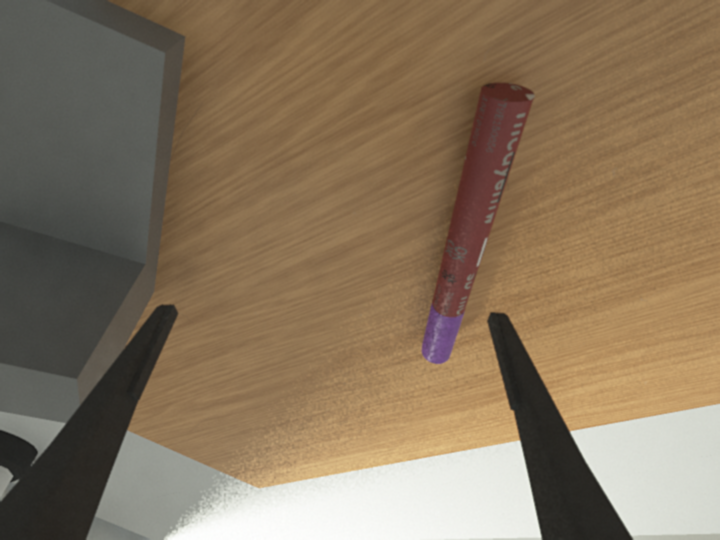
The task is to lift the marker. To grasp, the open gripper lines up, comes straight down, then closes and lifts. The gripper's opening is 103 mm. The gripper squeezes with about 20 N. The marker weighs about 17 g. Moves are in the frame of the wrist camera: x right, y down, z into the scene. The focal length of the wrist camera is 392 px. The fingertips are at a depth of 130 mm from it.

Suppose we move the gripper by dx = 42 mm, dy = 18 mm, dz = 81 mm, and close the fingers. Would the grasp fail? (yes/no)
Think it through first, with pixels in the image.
Open fingertips: (325, 327) and (517, 332)
Their height above the table: 5 mm
Way in: clear.
The fingers overlap it by 12 mm from their tips.
Width at the pads: 15 mm
Once gripped, the pads press on it about 5° from head-on.
Weight: about 17 g
Center of mass: (461, 259), 55 mm horizontally from the middle of where it's gripped
The pads can hold that.
Answer: no

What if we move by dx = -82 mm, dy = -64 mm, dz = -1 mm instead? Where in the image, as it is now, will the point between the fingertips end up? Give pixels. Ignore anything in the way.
(80, 116)

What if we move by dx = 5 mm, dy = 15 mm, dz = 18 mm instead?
(347, 346)
